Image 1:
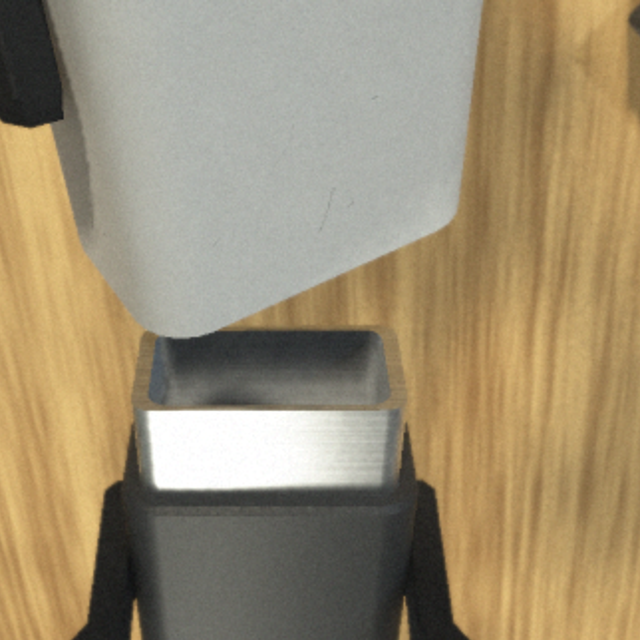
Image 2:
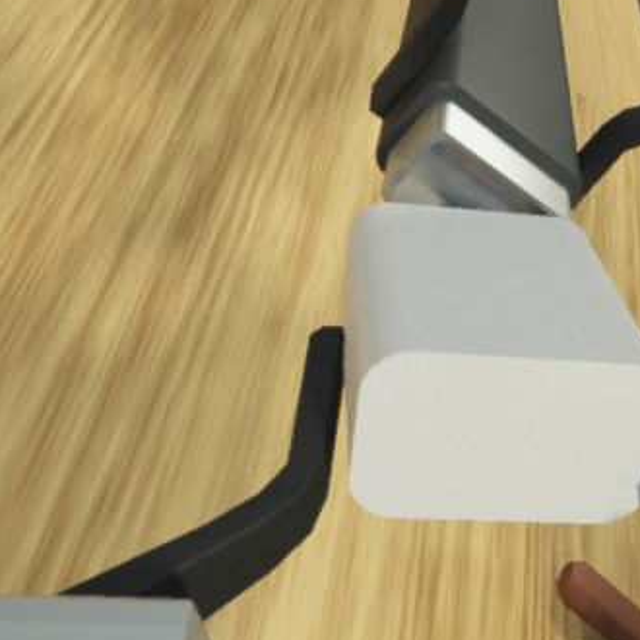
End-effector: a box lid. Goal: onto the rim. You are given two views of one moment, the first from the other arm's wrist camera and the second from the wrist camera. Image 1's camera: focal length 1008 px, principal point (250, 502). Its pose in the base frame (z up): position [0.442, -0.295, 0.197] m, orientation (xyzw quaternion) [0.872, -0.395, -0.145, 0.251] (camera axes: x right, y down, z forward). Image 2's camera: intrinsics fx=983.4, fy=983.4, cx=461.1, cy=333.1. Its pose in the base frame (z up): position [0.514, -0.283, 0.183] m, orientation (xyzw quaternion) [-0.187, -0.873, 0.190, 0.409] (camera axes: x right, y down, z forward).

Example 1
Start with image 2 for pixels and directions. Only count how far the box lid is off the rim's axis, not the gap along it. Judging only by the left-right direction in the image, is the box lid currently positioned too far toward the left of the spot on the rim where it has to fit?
Yes

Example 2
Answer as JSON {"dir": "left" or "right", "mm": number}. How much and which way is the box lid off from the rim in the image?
{"dir": "left", "mm": 1.3}

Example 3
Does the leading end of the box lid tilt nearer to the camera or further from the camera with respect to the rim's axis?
further

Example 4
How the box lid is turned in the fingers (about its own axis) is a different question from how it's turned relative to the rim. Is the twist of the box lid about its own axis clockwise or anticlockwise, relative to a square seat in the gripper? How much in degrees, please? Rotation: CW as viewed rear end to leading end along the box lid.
8° clockwise

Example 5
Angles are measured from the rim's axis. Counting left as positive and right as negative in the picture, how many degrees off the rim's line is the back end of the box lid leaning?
-9°

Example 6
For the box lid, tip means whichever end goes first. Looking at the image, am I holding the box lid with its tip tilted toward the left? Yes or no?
Yes

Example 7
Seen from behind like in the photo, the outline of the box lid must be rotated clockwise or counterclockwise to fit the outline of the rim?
clockwise

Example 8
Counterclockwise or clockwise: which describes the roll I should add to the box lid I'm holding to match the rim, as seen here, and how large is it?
Clockwise, 30°.

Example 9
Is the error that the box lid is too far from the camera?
Yes

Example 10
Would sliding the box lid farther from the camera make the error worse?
Yes
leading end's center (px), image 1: (268, 219)
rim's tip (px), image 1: (268, 365)
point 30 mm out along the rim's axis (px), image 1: (267, 1)
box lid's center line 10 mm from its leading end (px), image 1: (261, 108)
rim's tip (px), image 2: (477, 213)
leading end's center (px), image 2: (464, 279)
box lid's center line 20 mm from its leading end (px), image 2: (489, 366)
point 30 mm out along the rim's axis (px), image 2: (471, 357)
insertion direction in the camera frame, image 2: [0.03, -0.60, 0.80]
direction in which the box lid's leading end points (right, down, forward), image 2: [-0.13, -0.50, 0.86]
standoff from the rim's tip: 12.8 mm
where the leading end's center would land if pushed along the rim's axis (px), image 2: (467, 224)
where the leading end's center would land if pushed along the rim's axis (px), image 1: (269, 351)
